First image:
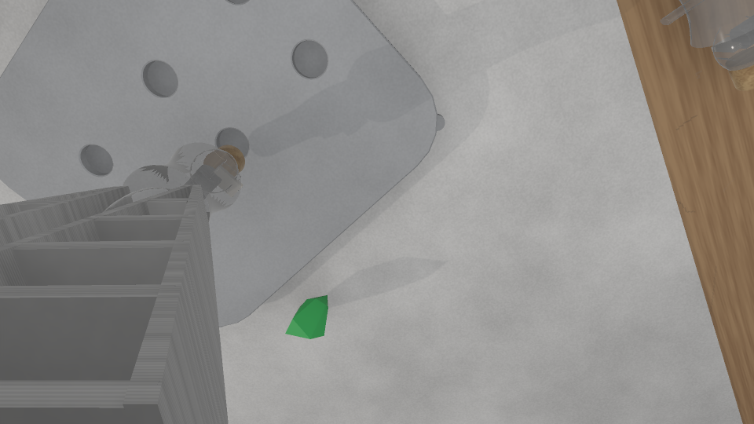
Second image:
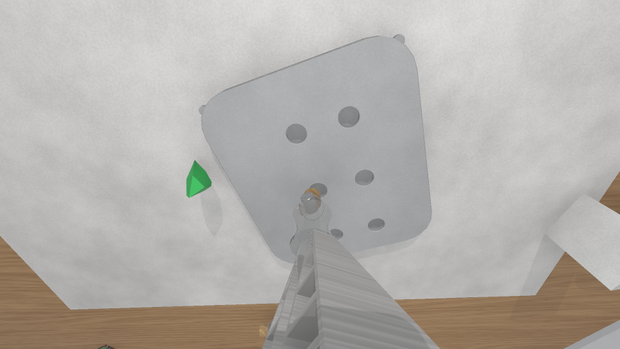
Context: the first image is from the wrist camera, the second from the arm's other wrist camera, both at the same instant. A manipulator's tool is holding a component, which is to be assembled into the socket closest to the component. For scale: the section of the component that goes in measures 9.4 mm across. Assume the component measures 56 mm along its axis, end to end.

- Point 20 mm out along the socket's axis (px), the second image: [318, 212]
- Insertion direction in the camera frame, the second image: [0.00, -0.51, 0.86]
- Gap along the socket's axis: 4.8 mm
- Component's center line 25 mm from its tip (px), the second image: [312, 224]
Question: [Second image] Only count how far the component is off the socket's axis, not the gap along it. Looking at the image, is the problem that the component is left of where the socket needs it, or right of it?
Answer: It's left of it.
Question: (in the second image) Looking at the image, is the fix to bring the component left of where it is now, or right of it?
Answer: The fix is to bring it right.
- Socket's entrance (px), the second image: [318, 191]
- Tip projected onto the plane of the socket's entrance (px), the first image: [235, 155]
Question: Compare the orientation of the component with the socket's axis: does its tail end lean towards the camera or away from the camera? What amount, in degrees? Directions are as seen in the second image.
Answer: 0°
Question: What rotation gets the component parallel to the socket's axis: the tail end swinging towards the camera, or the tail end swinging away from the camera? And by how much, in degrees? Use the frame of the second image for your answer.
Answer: 0°
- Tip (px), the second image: [312, 194]
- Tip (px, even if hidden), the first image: [230, 159]
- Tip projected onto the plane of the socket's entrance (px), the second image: [312, 189]
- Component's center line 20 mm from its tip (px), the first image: [201, 180]
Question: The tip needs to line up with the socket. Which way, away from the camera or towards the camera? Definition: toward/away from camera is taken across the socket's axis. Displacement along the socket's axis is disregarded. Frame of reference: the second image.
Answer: Away
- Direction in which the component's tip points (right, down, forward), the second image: [0.00, -0.51, 0.86]
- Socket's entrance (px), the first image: [232, 144]
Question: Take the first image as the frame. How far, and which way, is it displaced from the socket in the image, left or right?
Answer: 0.7 mm right
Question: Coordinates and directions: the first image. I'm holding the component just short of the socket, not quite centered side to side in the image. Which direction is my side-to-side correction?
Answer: Leftward.
